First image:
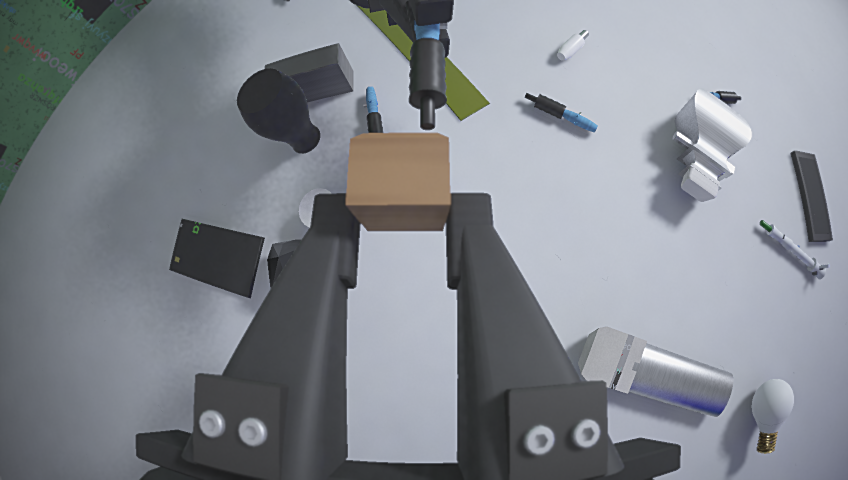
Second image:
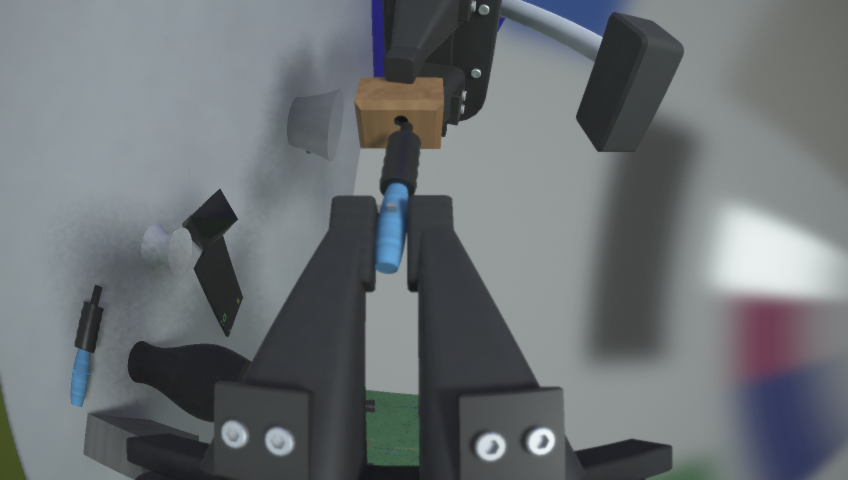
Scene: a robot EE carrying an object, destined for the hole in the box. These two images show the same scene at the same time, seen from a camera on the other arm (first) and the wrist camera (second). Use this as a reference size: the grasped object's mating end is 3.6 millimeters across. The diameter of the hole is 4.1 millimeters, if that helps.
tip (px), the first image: (427, 126)
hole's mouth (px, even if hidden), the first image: (417, 152)
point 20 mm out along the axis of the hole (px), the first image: (417, 81)
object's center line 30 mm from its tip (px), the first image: (427, 35)
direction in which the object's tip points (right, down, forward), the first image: [0.00, 0.98, -0.21]
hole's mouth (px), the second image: (401, 121)
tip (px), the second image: (406, 126)
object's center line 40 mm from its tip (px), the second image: (390, 240)
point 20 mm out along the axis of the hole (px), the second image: (397, 166)
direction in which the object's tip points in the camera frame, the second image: [0.06, -0.82, 0.56]
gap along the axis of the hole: 5.7 mm
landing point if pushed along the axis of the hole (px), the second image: (407, 115)
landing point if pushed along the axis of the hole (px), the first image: (427, 149)
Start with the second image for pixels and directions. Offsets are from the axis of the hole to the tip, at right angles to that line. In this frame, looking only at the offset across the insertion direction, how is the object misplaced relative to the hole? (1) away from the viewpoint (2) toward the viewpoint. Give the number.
2
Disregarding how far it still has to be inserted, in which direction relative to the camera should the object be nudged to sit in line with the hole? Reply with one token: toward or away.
away
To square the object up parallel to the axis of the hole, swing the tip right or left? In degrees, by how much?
left, 3°
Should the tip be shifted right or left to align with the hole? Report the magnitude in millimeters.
left, 1.9 mm
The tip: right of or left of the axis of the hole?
right
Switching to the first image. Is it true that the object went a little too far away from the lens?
No
